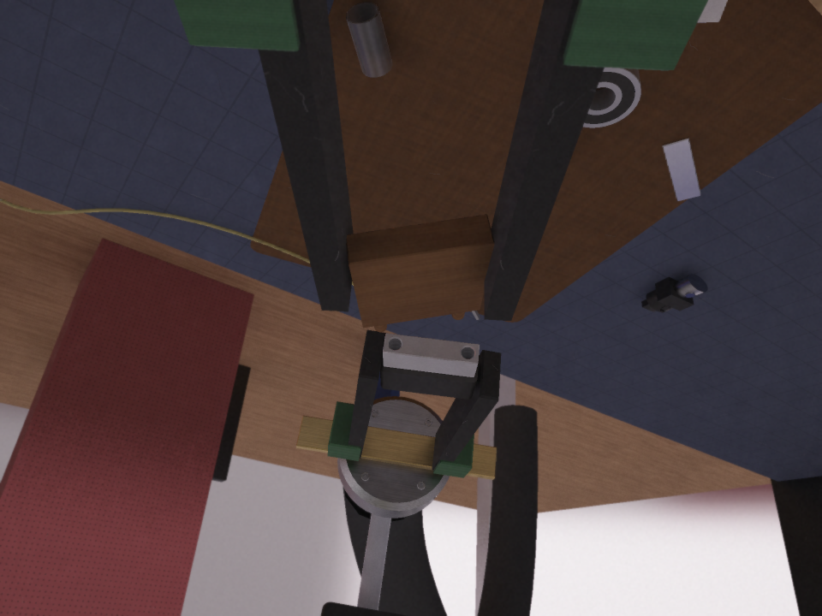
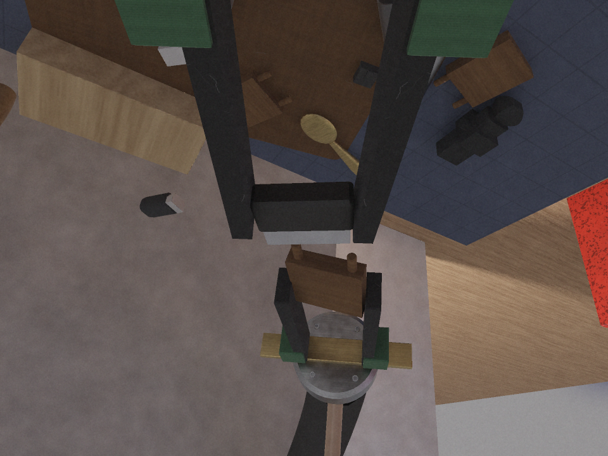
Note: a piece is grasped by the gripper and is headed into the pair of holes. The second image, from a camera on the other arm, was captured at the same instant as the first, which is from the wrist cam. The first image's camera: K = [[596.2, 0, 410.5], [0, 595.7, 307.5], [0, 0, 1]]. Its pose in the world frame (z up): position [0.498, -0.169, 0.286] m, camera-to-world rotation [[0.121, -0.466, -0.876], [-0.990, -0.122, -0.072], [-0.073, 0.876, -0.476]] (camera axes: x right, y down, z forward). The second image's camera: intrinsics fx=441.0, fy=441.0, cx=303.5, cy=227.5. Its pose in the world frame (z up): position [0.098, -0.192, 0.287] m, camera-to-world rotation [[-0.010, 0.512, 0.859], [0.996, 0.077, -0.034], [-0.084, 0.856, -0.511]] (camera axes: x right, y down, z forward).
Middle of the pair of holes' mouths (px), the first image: (431, 347)
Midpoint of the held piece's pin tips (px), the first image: (419, 320)
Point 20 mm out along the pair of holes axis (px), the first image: (434, 324)
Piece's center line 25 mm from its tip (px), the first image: (419, 292)
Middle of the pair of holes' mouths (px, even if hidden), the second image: (308, 236)
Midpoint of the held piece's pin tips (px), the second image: (323, 249)
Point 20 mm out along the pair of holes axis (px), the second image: (312, 254)
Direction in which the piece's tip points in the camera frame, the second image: [-0.11, -0.58, -0.81]
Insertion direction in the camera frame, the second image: [-0.09, -0.49, -0.87]
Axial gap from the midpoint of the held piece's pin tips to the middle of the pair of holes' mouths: 18.4 mm
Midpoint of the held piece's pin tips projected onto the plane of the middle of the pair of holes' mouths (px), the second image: (321, 232)
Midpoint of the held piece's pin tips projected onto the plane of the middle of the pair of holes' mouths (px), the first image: (417, 342)
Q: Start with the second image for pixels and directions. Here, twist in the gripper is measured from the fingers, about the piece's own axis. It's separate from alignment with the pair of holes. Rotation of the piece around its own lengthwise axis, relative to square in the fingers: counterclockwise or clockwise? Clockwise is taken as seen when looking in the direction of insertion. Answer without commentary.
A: Counterclockwise
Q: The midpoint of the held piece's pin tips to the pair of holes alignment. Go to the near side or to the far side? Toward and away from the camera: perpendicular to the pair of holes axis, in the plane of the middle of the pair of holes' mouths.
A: Near side
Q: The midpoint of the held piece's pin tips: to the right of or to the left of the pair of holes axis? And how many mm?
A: 5.9 mm right
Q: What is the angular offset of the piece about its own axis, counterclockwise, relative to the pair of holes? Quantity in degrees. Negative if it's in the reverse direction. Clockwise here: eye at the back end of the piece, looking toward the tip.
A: 16
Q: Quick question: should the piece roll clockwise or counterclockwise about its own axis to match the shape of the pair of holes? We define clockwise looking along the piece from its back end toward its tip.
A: Clockwise
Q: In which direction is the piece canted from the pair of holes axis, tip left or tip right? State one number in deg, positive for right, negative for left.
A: 0
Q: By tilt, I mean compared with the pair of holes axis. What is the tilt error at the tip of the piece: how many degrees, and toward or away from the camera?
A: 6° away from the camera
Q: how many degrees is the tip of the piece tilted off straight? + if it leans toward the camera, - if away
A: -6°
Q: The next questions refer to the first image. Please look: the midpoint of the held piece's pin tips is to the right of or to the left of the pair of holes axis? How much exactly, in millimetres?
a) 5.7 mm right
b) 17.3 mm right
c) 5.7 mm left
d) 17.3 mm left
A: c
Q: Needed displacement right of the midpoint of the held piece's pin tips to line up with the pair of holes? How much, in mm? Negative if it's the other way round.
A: 5.7
